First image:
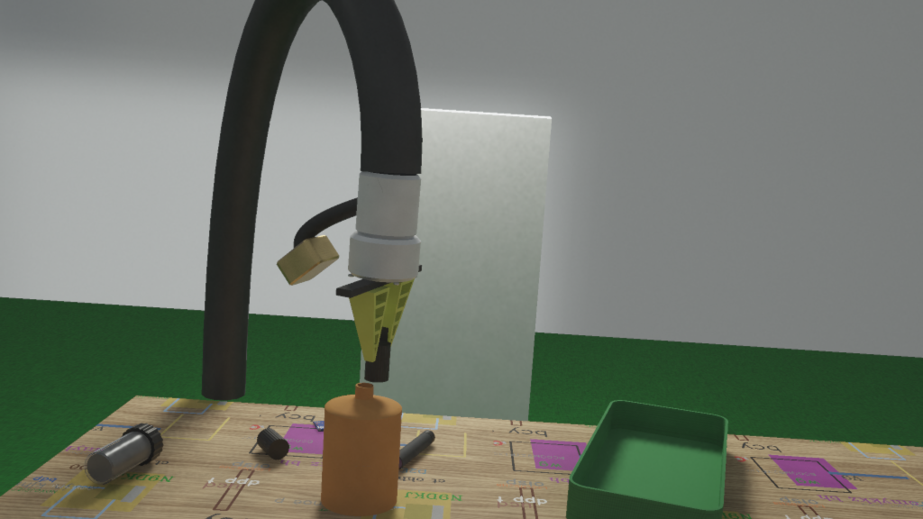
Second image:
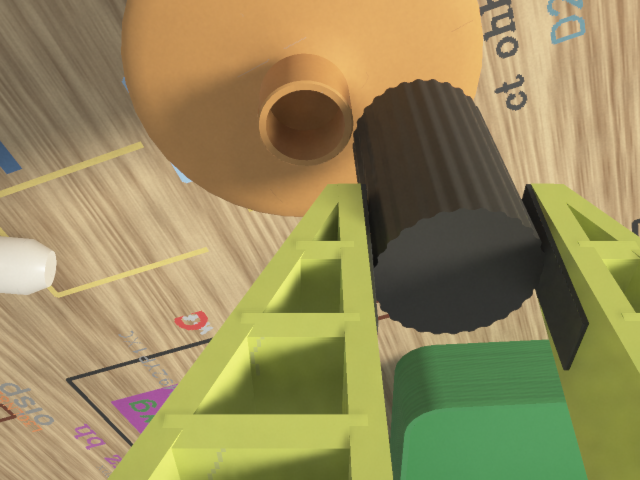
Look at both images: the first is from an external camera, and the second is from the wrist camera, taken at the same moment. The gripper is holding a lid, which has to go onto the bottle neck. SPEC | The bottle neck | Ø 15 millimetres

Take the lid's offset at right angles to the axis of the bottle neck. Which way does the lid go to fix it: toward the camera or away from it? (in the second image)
Toward the camera, 5.2 mm.
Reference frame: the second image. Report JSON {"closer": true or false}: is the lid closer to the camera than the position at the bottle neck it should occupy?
{"closer": false}
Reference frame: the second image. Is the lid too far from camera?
Yes
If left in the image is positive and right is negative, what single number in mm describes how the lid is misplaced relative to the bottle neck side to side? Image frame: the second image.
-16.8 mm
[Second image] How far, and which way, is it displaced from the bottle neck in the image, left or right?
16.8 mm right
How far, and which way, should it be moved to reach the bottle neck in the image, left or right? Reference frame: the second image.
16.8 mm left
